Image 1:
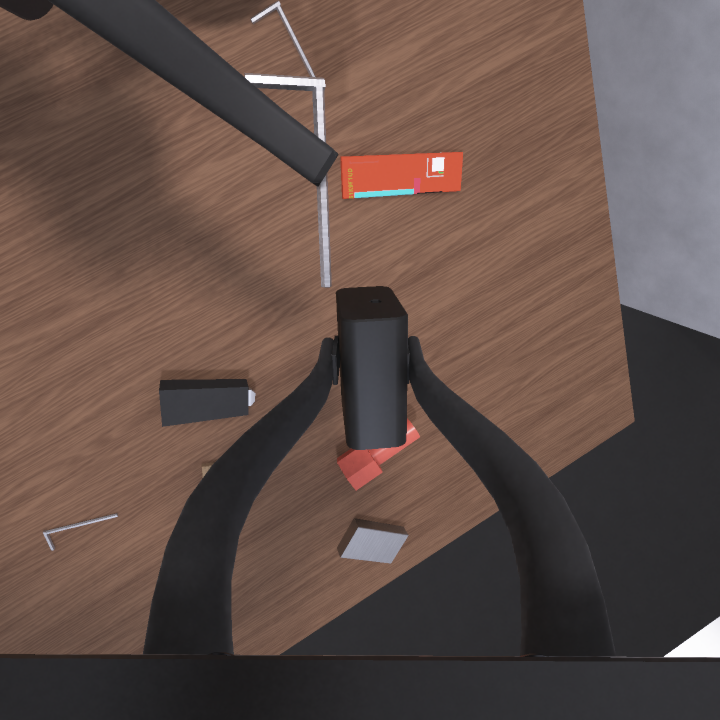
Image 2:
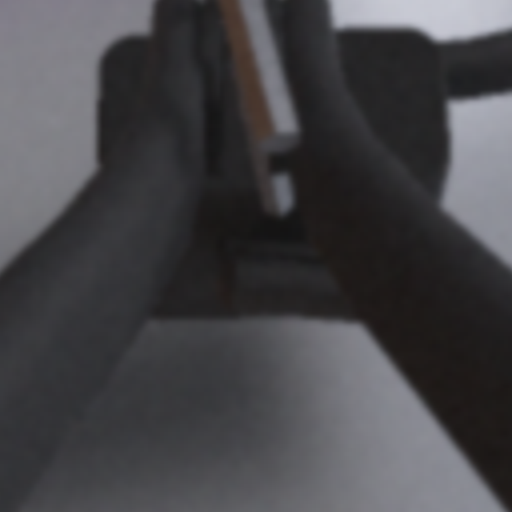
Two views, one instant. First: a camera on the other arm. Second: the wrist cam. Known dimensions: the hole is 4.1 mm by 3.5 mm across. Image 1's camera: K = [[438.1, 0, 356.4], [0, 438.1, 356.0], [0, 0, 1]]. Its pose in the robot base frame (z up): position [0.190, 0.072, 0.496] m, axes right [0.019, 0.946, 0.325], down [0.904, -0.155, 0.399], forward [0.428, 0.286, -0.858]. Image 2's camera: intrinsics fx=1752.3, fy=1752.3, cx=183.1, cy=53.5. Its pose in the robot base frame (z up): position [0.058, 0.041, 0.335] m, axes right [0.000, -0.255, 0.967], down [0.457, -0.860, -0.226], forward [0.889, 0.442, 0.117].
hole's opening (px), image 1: (375, 301)
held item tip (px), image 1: (326, 287)
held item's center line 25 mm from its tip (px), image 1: (323, 204)
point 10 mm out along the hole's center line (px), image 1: (375, 270)
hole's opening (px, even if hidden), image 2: (279, 88)
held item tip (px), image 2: (277, 201)
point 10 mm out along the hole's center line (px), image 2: (280, 48)
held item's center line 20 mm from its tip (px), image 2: (260, 121)
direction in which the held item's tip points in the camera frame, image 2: [0.13, 0.46, 0.88]
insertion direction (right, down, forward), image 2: [0.04, 0.45, 0.89]
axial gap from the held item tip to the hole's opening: 5.4 mm
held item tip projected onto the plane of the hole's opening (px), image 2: (277, 219)
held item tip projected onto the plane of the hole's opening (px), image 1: (327, 303)
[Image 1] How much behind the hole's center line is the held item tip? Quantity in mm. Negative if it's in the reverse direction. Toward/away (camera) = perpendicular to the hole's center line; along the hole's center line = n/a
-0.1
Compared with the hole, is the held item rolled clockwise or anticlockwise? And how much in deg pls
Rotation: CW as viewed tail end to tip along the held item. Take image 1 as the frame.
Hard to tell from this view: somewhere between 7 deg clockwise and 24 deg anticlockwise. A closer look or another angle would help.
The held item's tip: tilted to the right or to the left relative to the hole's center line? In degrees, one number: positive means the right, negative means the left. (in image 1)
-1
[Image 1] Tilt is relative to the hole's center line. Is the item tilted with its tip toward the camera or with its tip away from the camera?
It's tilted 5° with its tip toward the camera.
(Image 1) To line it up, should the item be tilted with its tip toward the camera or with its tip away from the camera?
Tilt it 5° with its tip away from the camera.
